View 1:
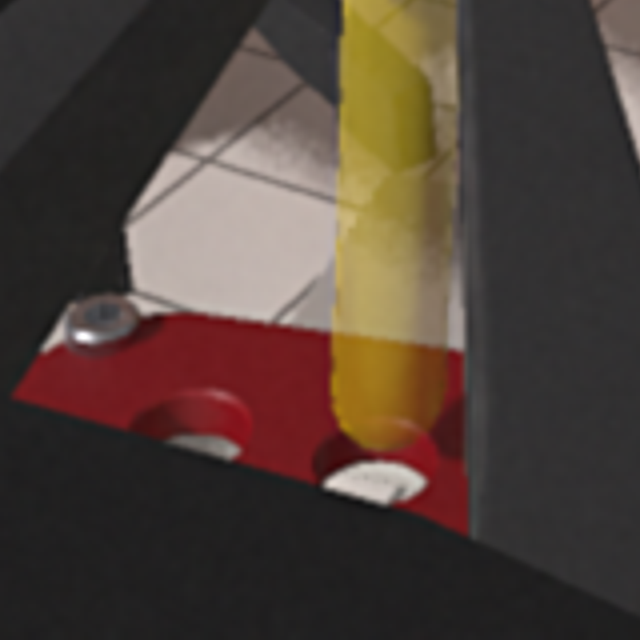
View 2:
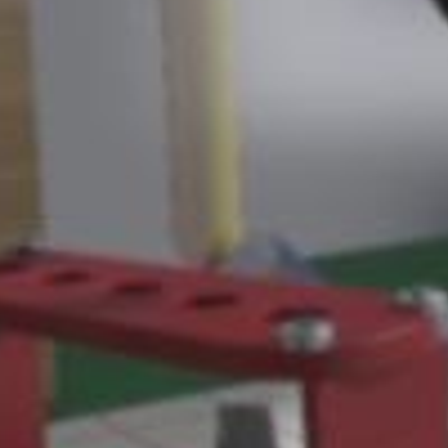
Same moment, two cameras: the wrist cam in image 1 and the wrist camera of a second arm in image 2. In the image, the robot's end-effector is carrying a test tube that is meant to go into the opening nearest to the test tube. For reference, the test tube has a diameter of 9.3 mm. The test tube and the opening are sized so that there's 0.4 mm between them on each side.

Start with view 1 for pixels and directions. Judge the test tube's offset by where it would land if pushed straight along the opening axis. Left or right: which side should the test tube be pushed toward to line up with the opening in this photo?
left
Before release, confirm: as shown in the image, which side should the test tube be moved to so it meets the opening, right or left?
Left
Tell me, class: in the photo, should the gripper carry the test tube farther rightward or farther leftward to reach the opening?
It should carry it farther leftward.
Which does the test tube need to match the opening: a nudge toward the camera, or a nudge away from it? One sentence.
It needs a nudge away from the camera.
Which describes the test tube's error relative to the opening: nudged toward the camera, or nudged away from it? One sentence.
It's nudged toward the camera.
